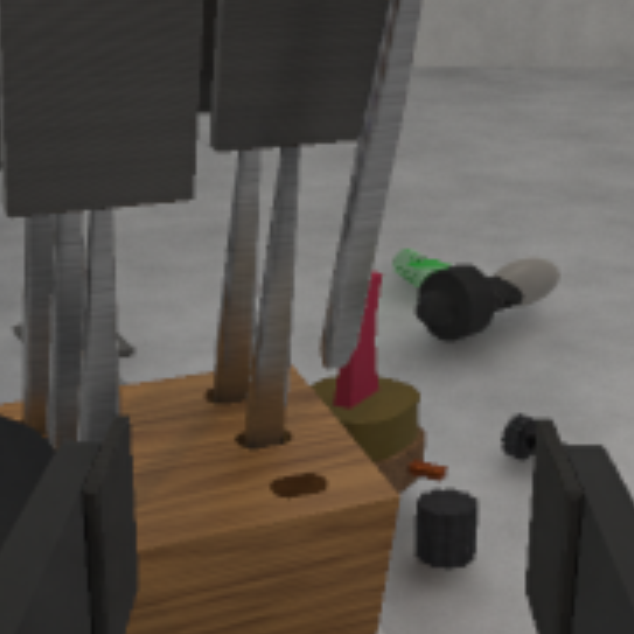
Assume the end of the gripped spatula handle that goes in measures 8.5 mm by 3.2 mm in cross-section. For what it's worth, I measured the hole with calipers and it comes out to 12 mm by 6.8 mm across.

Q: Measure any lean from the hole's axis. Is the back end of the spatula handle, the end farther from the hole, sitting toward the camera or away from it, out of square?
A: Away from it
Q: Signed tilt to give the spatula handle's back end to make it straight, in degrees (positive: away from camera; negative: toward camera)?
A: -4°
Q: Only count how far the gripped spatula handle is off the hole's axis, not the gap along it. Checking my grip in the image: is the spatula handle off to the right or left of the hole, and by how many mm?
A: Right, 4.0 mm
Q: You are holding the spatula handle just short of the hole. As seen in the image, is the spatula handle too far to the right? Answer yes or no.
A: Yes
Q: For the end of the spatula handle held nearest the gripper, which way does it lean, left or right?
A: right
